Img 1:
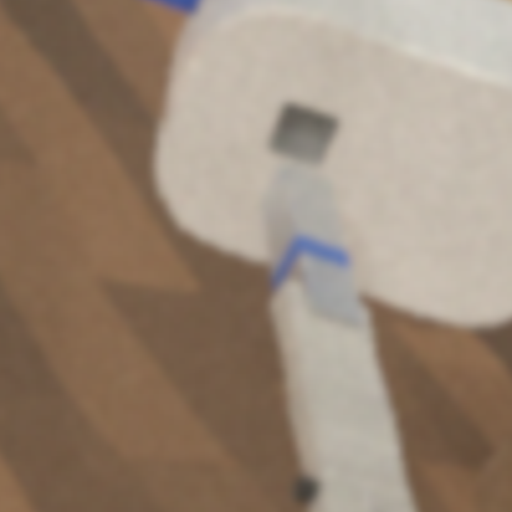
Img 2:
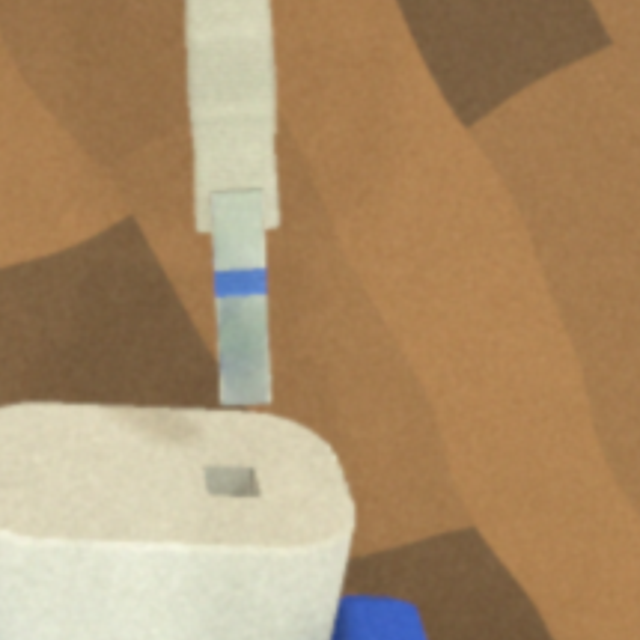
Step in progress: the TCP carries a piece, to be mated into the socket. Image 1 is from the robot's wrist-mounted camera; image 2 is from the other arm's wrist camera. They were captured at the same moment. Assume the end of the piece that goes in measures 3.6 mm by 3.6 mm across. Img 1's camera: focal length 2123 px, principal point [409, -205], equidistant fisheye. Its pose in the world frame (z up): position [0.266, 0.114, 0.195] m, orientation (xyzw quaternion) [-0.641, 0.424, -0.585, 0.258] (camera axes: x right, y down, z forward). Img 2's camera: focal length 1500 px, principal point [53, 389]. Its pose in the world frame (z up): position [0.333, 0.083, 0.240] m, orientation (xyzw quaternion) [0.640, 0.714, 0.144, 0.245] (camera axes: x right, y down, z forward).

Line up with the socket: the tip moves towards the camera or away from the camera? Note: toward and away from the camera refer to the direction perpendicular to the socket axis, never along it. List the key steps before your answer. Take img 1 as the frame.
Img 1: tip at [294, 189], socket at [303, 134]
Img 2: tip at [245, 393], socket at [231, 481]
Let g be the gap along the axis, d the offset away from img 1's camera, and s the offset to the right in img 1
s ≈ -0.4 mm
In img 1 it looks 3.6 mm out along the axis: 0.41 g + 0.91 d = 3.6
In img 2 it looks 6.5 mm out along the axis: 0.83 g + 0.48 d - 0.28 s = 6.5
Solving: g = 7.3 mm, d = 0.7 mm
So: towards
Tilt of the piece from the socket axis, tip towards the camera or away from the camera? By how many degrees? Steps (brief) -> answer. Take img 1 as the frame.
Tip at [294, 189]
30 mm back along its center line: [357, 487]
If it were straight, that would be at [283, 437]
The difference has a component of 51.8 px away from the camera
At about 15.66 px/mm, that's 51.8 / 15.66 = 3.3 mm
Its back end leans asin(3.3 / 30) = 6° that way, so its tip points towards the camera
So: 6 deg towards
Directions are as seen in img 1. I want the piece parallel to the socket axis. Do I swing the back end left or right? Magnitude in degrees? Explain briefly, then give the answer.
Tip at [294, 189]
30 mm back along its center line: [357, 487]
If it were straight, that would be at [283, 437]
The difference has a component of 76.3 px right
At about 19.03 px/mm, that's 76.3 / 19.03 = 4.0 mm
Its back end leans asin(4.0 / 30) = 8° that way, so its tip points left
So: 8 deg left
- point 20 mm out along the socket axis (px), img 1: [297, 272]
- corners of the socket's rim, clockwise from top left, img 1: [285, 99], [341, 118], [320, 169], [264, 150]
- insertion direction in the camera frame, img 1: [-0.03, -0.26, 0.96]
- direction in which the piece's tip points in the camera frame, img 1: [-0.16, -0.37, 0.92]
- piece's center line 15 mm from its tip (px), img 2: [236, 202]
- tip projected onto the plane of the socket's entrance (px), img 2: [232, 475]
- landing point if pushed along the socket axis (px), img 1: [296, 143]
